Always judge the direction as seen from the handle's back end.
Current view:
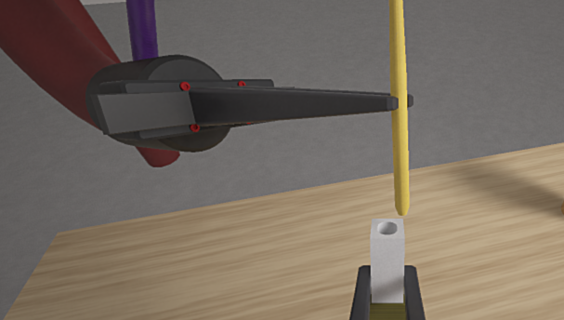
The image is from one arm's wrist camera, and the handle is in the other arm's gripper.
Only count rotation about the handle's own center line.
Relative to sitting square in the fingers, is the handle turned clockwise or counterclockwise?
counterclockwise
